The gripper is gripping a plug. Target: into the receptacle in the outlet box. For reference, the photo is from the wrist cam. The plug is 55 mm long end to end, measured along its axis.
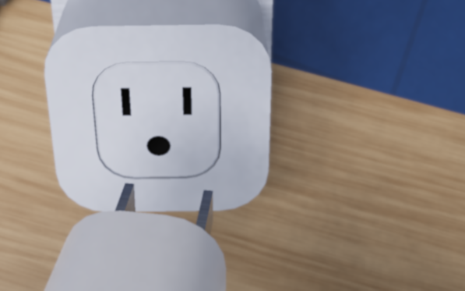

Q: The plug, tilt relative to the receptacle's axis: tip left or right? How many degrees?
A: 8 degrees right
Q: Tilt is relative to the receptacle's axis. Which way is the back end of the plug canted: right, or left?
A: It's canted left.
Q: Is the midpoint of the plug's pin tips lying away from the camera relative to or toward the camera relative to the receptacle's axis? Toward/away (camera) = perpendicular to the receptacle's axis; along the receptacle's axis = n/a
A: Toward
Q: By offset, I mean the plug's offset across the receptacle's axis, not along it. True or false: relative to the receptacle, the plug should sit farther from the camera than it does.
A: True
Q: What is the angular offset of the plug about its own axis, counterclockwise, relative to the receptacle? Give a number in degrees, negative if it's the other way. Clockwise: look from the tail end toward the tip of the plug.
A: -1
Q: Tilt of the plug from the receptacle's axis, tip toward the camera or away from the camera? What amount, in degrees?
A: 1 degree toward
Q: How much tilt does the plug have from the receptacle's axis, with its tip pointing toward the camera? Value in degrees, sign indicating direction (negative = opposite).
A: 1
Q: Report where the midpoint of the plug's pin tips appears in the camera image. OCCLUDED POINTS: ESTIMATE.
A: x=170, y=226
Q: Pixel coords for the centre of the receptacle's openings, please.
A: x=157, y=122
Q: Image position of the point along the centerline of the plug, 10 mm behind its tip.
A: x=158, y=268
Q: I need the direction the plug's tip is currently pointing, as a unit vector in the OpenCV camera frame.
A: [0.14, -0.47, 0.87]
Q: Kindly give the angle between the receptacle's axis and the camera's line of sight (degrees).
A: 32
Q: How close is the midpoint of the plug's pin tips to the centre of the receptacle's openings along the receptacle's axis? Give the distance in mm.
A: 40 mm
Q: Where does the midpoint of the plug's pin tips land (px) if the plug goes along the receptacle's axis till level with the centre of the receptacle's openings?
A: x=176, y=100
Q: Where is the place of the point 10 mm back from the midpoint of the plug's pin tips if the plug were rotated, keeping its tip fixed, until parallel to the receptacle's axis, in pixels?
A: x=168, y=268
